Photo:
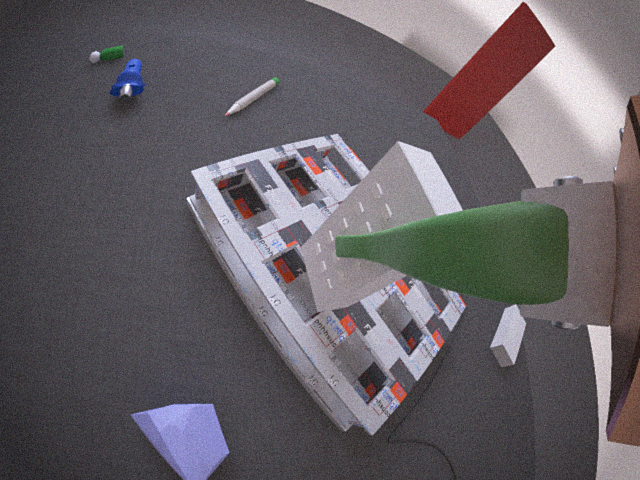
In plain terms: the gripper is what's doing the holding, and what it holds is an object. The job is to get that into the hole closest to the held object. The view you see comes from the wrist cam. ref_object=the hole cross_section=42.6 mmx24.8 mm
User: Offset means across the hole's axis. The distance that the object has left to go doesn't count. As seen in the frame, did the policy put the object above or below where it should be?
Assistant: Below
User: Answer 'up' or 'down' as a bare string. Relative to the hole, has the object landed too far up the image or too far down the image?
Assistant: down
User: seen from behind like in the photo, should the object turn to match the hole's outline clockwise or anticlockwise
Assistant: anticlockwise
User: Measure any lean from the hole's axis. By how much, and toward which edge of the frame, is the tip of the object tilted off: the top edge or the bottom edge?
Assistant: 2° toward the bottom edge
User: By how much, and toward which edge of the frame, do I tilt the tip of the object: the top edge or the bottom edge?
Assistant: 2° toward the top edge
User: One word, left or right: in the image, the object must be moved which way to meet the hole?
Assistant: left
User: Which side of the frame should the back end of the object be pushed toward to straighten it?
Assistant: Left
